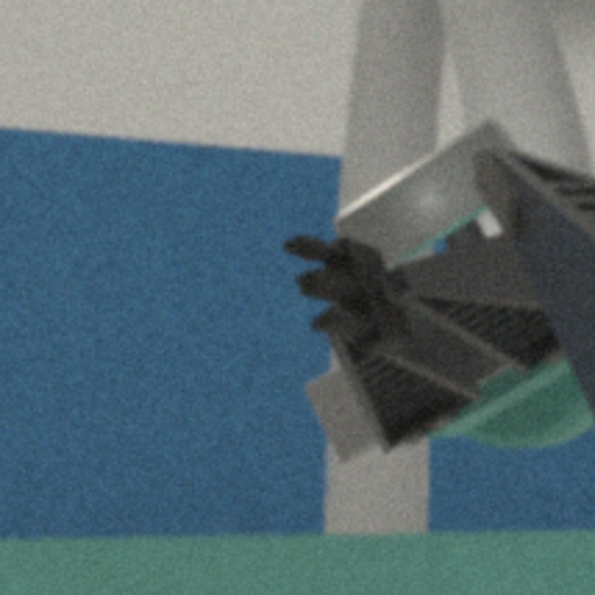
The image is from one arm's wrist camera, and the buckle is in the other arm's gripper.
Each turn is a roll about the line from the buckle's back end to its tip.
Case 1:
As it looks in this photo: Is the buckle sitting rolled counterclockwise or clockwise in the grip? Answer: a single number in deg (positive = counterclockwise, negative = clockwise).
-7

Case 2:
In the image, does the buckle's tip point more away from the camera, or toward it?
Toward

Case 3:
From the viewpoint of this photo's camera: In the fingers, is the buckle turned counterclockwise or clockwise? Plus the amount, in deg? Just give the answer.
Clockwise, 7 deg

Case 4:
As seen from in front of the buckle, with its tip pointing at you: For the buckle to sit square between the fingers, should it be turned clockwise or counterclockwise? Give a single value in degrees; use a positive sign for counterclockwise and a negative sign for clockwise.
7

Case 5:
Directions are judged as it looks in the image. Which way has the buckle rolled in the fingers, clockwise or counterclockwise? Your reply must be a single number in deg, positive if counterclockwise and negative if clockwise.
-7
